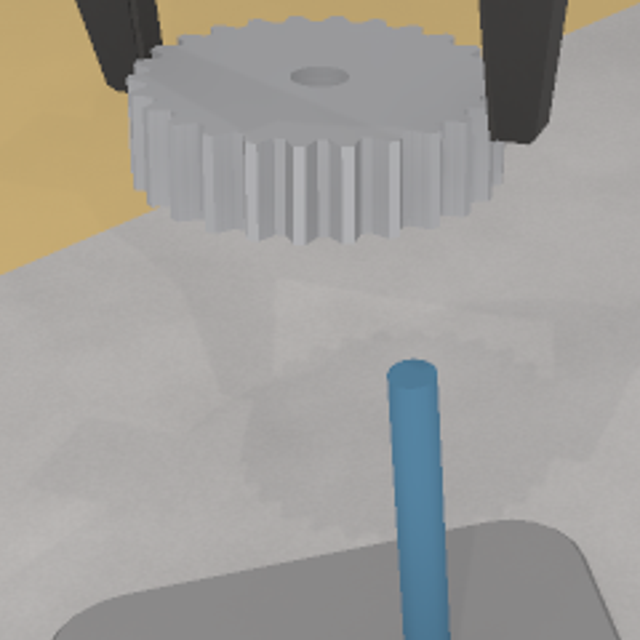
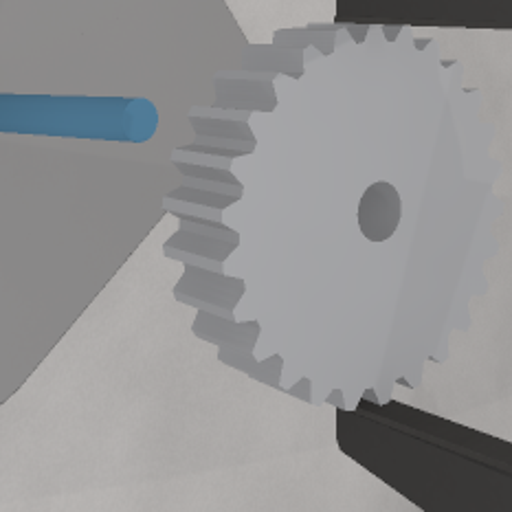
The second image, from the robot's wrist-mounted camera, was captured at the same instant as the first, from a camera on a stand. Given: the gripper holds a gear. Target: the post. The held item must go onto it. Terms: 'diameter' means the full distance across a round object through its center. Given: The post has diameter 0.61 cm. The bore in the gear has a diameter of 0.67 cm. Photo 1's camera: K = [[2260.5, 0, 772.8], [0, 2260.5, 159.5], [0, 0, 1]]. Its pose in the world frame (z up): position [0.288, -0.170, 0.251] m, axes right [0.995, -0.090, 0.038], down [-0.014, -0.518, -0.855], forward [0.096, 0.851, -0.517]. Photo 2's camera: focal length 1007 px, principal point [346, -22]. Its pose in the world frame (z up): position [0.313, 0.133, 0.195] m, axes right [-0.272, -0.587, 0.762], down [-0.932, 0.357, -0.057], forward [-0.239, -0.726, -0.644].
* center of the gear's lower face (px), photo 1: [320, 168]
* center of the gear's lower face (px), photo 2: [315, 199]
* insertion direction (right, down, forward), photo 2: [-0.76, 0.06, 0.64]
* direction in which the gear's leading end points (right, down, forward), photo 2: [-0.65, 0.05, 0.76]
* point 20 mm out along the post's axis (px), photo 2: [241, 125]
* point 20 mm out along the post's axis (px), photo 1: [404, 237]
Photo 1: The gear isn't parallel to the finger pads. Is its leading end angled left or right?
left
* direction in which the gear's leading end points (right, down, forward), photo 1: [-0.07, 0.92, 0.38]
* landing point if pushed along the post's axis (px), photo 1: [336, 372]
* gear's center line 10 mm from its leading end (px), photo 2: [371, 210]
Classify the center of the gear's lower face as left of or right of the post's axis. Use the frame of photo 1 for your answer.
left
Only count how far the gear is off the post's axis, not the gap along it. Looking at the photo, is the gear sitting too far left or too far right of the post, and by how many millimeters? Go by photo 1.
Too far left, 9.1 mm
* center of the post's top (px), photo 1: [412, 373]
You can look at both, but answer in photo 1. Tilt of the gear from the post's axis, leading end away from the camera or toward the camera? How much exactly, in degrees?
toward, 8°
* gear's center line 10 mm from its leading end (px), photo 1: [320, 87]
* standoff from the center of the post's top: 29.4 mm
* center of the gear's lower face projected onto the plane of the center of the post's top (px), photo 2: [158, 181]
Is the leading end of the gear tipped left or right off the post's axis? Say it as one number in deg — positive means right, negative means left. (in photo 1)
-3
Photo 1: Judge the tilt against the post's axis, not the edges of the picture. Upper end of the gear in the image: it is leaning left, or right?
right
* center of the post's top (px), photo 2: [140, 120]
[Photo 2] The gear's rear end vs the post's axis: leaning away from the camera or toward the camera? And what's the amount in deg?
toward, 9°
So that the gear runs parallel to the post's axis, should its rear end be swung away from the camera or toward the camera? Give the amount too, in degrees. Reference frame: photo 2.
away, 9°
